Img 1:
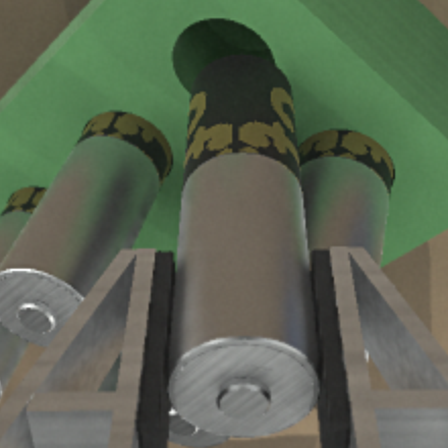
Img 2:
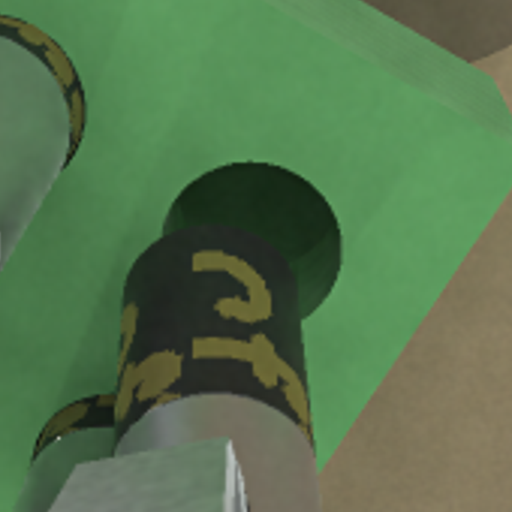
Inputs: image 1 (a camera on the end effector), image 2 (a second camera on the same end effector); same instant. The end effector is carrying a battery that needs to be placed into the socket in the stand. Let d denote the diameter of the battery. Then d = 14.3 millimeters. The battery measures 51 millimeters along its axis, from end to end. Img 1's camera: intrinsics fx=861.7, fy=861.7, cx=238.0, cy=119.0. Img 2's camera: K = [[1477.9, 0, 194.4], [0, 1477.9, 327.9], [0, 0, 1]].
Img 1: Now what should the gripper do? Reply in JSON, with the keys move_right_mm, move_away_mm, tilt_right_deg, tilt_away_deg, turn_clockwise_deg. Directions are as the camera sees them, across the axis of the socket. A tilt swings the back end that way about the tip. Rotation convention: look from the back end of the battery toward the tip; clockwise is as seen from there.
{"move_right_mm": -4.0, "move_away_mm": -2.7, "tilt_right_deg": -12, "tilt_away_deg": 6, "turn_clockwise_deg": 0}
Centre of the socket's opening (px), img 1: (223, 65)
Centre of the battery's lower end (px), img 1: (241, 97)
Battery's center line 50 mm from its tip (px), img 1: (243, 392)
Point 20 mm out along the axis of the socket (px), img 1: (184, 152)
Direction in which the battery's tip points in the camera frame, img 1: [0.00, -0.56, 0.83]
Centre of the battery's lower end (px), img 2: (210, 297)
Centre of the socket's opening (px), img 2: (250, 250)
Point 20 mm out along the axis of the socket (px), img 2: (238, 343)
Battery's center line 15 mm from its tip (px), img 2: (212, 409)
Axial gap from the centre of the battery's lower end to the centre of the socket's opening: 2 mm
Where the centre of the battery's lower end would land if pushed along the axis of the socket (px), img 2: (211, 291)
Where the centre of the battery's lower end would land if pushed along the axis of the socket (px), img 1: (243, 91)

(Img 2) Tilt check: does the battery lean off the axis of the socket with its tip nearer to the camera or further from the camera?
Nearer

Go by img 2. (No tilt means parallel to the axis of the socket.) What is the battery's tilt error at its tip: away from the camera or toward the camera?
The tip is off by 11.7° toward the camera.
